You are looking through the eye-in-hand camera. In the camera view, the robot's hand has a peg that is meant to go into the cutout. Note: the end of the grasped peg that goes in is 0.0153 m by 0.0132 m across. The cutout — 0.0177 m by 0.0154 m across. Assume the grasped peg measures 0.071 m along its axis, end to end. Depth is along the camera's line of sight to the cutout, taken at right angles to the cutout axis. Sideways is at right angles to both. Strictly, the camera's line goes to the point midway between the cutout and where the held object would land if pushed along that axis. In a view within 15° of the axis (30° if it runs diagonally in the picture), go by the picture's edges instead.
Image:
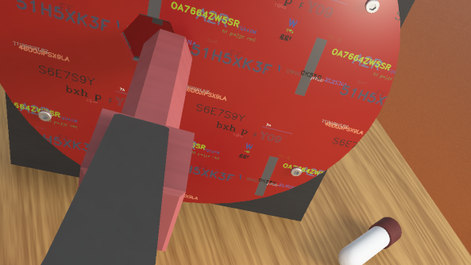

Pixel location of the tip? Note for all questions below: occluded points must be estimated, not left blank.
(168, 50)
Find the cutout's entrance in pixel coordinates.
(150, 41)
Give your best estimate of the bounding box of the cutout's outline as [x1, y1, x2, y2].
[123, 16, 177, 64]
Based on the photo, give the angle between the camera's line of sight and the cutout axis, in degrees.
31.1
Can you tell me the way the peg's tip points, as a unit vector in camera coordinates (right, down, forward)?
[-0.03, -0.72, 0.69]
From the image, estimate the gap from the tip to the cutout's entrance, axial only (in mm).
2.4
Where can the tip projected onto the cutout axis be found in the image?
(149, 45)
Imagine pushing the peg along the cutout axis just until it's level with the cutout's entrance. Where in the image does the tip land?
(169, 46)
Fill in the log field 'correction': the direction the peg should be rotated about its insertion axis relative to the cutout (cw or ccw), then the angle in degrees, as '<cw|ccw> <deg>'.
ccw 2.8
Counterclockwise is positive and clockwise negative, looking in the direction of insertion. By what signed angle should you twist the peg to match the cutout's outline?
+2.8°
